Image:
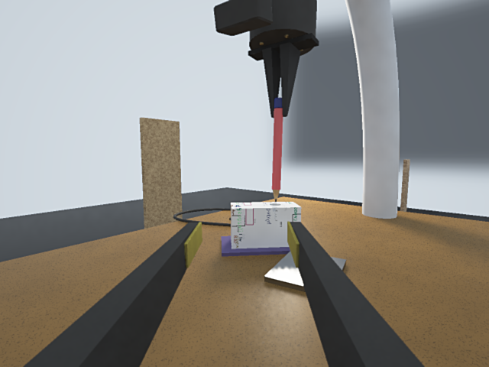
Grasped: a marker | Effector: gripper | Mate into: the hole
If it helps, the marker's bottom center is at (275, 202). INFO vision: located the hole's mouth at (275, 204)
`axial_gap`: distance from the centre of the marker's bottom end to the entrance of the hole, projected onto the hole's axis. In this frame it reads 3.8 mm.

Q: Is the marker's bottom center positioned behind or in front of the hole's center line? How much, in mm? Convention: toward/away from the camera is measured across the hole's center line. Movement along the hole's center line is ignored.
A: Hard to tell from this view: somewhere between 17.0 mm in front and 12.0 mm behind. A closer look or another angle would help.
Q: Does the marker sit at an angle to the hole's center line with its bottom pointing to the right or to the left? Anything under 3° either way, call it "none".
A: none
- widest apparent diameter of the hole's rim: 12 px
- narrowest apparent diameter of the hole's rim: 2 px
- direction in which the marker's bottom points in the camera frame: [-0.02, 1.00, 0.06]
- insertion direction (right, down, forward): [0.00, 0.99, 0.11]
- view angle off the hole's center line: 79°
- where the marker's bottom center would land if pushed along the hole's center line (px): (275, 205)
